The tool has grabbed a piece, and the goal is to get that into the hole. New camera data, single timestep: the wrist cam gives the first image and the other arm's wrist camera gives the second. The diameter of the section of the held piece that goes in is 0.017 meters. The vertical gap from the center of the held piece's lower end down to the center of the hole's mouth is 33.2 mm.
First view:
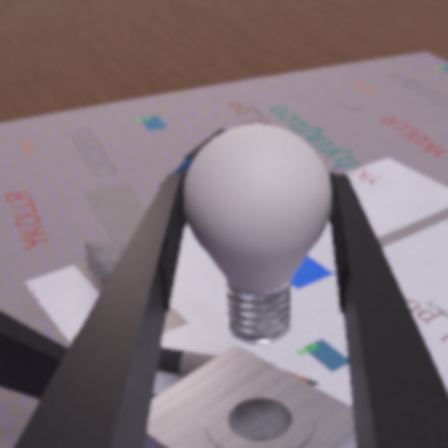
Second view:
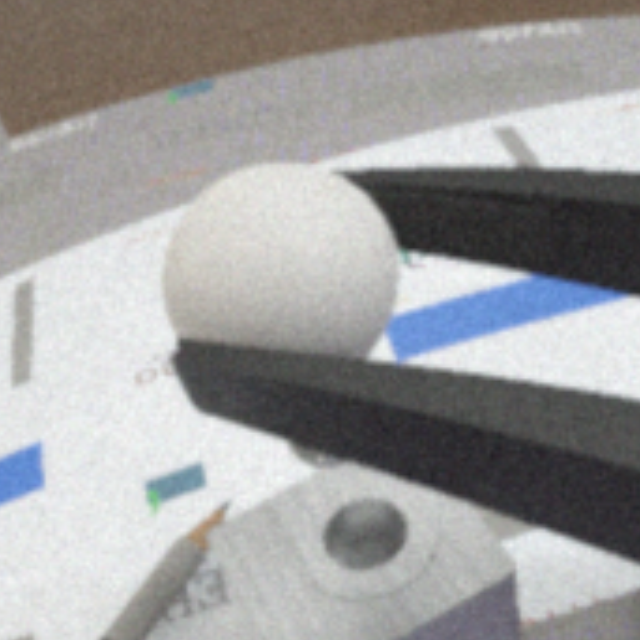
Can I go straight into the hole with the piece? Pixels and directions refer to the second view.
Yes. It's lined up and straight, so push it straight in.
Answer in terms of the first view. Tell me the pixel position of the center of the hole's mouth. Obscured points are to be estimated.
(259, 418)
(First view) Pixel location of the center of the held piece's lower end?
(259, 326)
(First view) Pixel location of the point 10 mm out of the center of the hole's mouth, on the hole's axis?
(259, 393)
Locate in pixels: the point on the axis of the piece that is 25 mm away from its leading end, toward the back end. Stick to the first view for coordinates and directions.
(258, 245)
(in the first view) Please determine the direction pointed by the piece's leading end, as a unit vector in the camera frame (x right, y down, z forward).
[0.00, 0.90, 0.43]
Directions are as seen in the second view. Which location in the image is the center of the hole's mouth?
(365, 533)
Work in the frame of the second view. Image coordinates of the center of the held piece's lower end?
(331, 434)
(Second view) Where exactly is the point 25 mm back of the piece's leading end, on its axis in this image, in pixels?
(299, 338)
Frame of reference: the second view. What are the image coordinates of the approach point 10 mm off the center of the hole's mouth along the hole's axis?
(356, 506)
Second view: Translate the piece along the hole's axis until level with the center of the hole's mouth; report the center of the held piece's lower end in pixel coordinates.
(364, 532)
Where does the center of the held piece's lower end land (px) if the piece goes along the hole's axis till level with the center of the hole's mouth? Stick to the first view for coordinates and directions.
(260, 418)
